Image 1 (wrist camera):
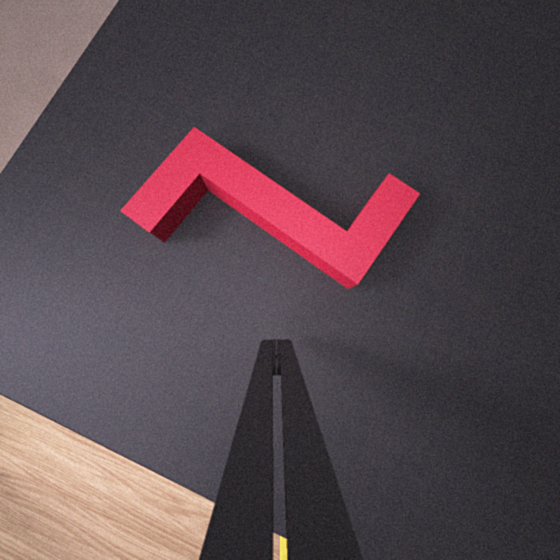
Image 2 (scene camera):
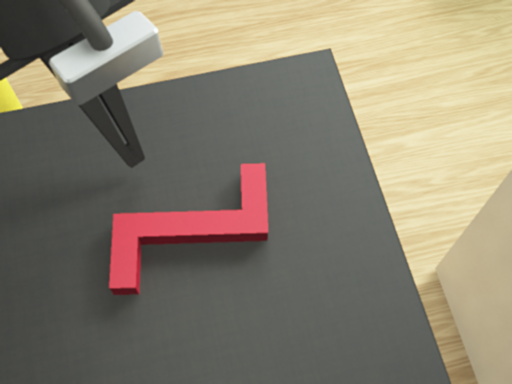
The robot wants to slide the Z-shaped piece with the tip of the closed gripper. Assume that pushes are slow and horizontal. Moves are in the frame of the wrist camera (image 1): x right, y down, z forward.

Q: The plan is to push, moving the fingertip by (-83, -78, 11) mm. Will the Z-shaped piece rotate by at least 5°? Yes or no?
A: Yes

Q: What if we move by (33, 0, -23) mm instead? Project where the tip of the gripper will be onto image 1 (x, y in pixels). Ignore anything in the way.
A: (354, 356)
